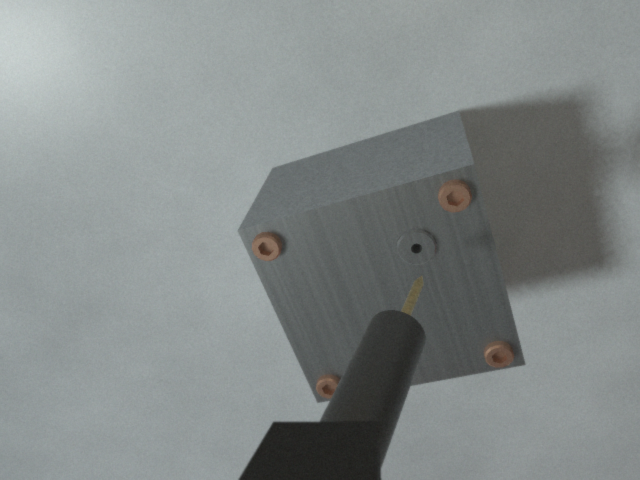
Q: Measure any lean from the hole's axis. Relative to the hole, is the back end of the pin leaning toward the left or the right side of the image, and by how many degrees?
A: Toward the left side, 13.8 degrees

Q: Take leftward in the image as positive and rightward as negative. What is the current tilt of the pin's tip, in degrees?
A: -13.8°

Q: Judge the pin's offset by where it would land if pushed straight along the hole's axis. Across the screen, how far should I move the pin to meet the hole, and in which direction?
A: 0.9 mm to the left

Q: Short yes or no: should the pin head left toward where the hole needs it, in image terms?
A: Yes

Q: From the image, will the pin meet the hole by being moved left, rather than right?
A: Yes
